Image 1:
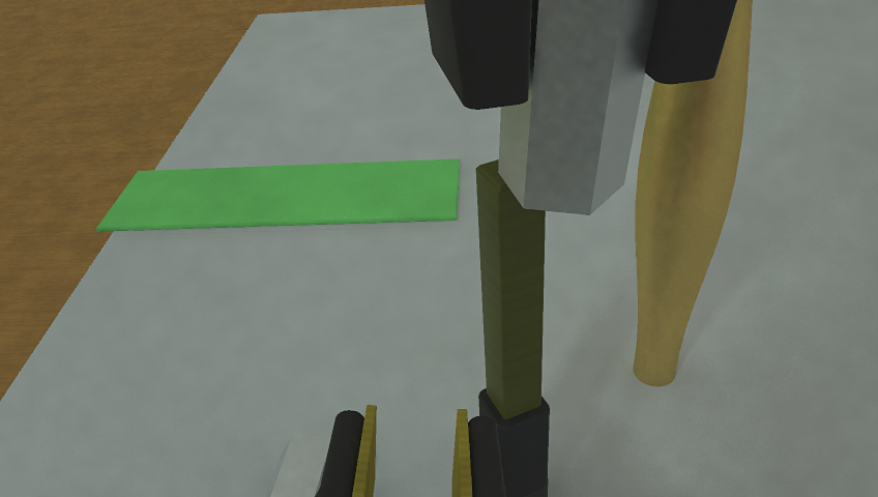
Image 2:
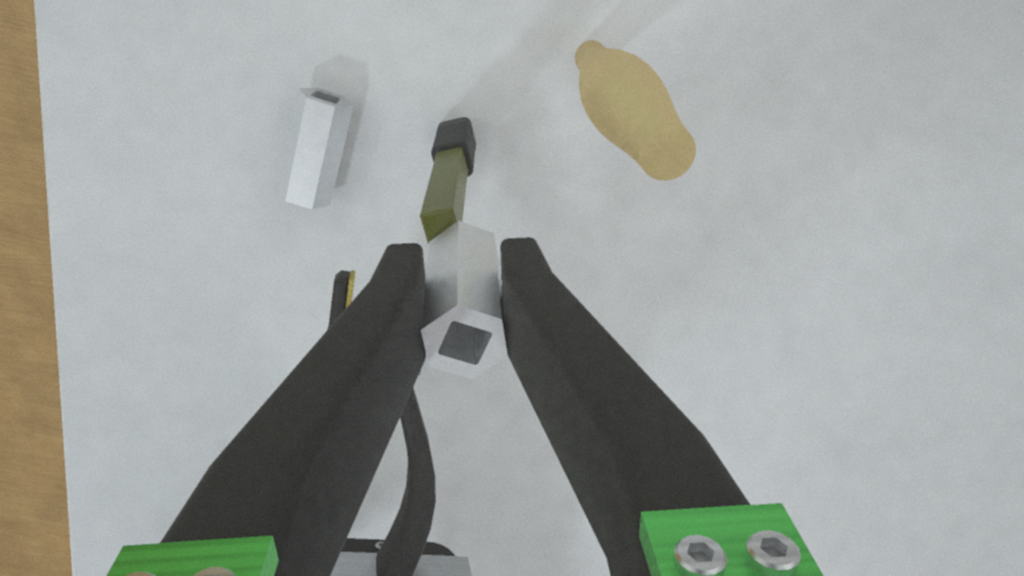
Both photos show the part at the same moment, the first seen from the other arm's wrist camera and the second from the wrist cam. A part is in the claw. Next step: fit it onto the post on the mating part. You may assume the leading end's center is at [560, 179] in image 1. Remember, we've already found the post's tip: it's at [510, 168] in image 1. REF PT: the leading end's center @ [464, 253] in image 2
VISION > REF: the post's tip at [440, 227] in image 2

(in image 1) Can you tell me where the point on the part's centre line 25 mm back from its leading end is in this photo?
[576, 38]
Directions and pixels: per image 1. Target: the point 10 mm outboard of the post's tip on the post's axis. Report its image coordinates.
[509, 117]
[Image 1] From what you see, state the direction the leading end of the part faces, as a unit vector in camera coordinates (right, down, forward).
[0.02, 0.75, 0.66]
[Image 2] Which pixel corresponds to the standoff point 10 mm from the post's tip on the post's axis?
[437, 241]
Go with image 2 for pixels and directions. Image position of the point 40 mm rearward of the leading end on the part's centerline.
[464, 338]
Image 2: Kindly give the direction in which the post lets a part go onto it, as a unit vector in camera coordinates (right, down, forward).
[-0.02, -0.45, 0.89]
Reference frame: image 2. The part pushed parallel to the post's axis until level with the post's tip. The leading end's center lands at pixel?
[464, 252]
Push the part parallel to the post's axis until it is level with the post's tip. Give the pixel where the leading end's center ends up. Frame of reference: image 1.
[560, 184]
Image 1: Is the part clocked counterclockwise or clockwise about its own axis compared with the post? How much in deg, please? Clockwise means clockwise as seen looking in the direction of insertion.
clockwise, 35 degrees
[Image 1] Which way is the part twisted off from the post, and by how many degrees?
Clockwise, 35°
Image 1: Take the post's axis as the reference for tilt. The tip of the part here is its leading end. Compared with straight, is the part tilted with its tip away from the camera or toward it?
It's tilted with its tip away from the camera.
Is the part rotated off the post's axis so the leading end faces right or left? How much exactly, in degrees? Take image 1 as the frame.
left, 3 degrees
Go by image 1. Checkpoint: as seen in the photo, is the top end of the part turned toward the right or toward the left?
right
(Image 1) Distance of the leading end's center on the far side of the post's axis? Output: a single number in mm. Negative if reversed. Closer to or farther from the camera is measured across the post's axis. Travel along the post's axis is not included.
-5
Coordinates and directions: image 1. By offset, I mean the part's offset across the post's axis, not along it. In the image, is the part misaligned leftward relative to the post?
No
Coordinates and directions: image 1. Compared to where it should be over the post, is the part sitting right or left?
right
